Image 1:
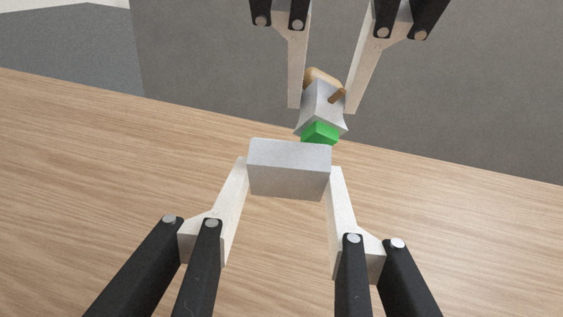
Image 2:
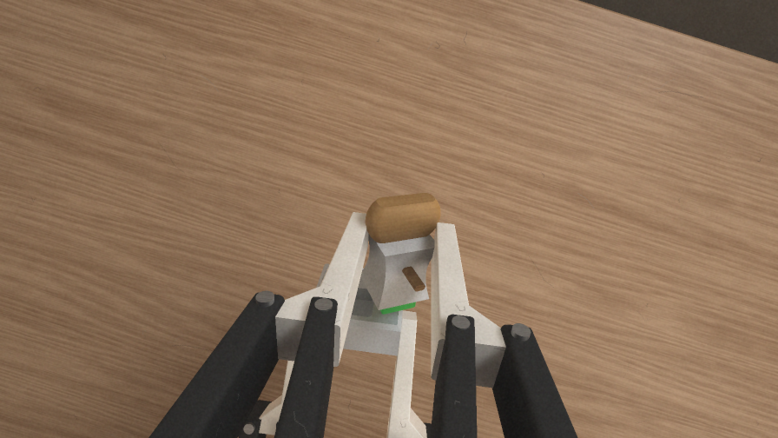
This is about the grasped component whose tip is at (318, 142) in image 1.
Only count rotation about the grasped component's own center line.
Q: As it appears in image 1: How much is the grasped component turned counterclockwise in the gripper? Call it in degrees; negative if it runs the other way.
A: -28
